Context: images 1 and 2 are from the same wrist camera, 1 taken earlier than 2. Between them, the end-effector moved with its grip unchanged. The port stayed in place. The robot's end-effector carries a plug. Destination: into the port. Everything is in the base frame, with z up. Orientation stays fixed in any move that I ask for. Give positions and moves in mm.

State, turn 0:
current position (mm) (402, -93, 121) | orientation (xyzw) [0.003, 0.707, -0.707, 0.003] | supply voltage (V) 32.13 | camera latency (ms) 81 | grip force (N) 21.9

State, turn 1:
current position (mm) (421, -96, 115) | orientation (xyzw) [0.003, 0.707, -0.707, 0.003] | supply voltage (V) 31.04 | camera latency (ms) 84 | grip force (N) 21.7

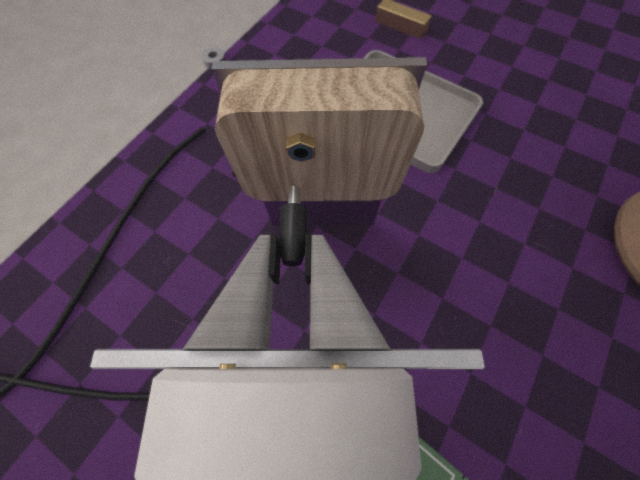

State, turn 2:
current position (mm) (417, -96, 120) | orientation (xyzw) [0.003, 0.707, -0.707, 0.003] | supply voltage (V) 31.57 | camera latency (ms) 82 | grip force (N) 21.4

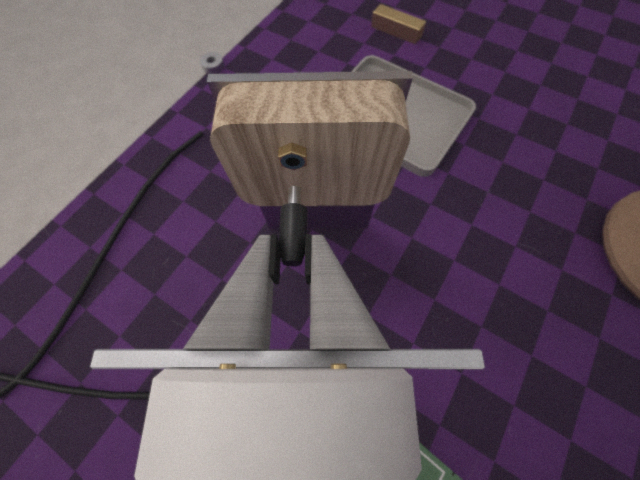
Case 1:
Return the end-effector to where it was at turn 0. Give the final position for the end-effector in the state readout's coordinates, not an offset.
(402, -93, 121)
